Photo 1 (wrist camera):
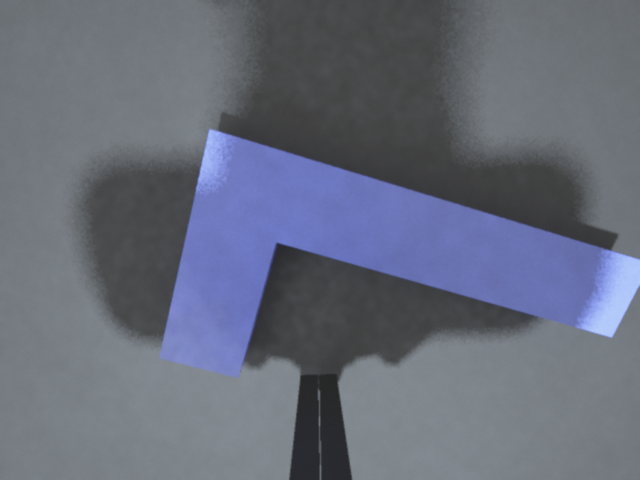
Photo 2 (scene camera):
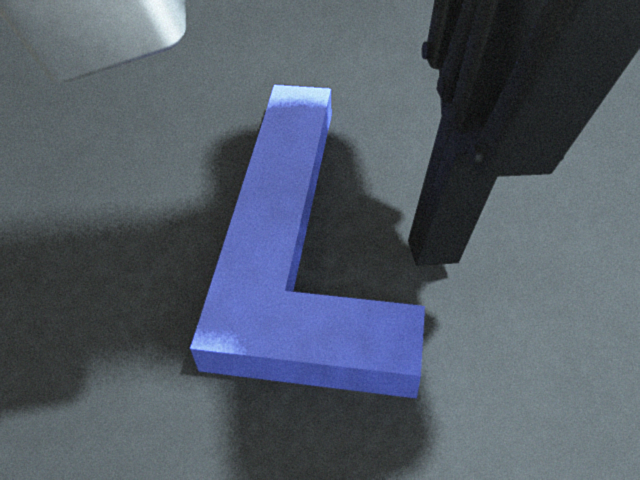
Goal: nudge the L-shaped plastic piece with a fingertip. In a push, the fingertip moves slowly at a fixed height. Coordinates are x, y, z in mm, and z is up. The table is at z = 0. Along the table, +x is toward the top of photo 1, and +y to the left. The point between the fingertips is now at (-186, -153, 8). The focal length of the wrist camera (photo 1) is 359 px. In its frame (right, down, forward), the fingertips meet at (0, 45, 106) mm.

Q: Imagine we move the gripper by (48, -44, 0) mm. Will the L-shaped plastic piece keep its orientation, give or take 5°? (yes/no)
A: no
